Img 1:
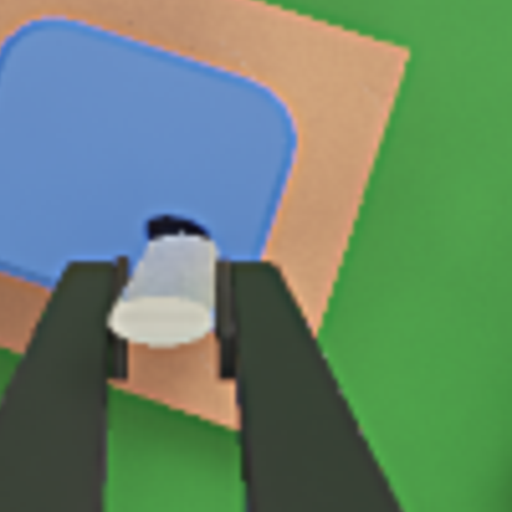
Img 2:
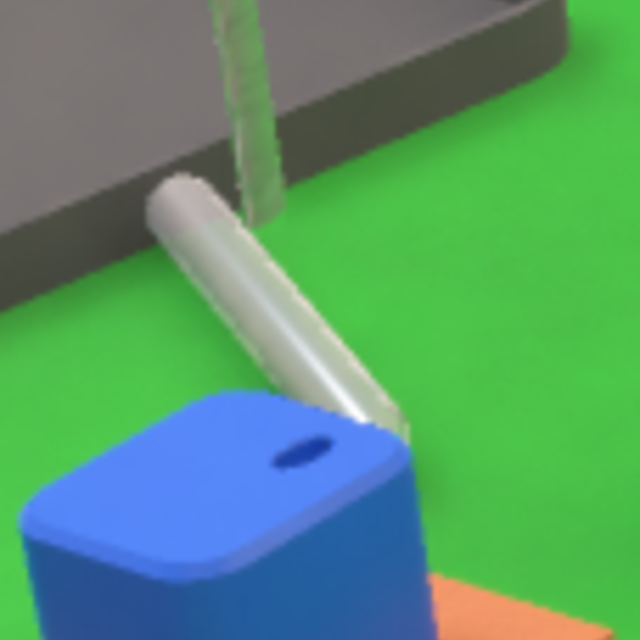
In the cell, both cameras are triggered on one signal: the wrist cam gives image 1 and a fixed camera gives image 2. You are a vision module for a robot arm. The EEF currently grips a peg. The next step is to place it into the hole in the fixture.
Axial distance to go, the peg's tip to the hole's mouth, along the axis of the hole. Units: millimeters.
31.3 mm
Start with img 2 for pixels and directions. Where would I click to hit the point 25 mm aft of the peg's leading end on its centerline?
(235, 14)
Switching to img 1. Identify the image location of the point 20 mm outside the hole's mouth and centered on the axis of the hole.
(179, 244)
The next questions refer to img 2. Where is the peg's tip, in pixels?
(265, 212)
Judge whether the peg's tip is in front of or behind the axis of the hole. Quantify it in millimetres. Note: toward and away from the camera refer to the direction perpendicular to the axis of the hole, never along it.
behind, 0.1 mm
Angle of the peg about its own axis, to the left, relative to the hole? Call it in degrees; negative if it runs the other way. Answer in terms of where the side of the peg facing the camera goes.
-18.8
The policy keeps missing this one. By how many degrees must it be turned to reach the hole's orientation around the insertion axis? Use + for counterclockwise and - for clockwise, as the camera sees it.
-18.8°
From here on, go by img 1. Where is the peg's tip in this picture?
(181, 250)
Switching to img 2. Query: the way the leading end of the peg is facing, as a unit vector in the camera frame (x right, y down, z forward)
[0.03, 0.81, 0.58]
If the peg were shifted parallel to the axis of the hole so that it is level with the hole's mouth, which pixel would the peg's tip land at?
(304, 450)
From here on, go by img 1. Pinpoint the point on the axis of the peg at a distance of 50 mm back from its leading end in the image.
(169, 293)
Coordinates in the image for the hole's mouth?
(178, 237)
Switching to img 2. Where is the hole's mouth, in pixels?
(302, 451)
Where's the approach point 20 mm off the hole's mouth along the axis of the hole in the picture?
(278, 301)
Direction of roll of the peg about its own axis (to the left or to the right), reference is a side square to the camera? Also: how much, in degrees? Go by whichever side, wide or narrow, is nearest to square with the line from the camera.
Can't tell exactly from this view: probably between 49.0 deg left and 10.0 deg left. I'd look again from closer, or from another side.
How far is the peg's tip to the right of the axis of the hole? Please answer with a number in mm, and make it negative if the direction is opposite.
0.2
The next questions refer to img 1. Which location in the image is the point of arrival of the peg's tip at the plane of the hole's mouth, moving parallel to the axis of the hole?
(180, 238)
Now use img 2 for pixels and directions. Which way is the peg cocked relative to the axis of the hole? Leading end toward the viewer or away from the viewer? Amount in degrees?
away, 2.2 deg
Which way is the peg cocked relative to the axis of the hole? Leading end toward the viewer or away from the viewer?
away
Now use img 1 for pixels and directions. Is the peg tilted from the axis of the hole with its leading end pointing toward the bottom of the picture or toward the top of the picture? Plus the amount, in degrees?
up, 1.4 deg
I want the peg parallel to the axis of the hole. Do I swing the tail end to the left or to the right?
right
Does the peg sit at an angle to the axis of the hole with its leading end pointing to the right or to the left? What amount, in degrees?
right, 1.7 deg
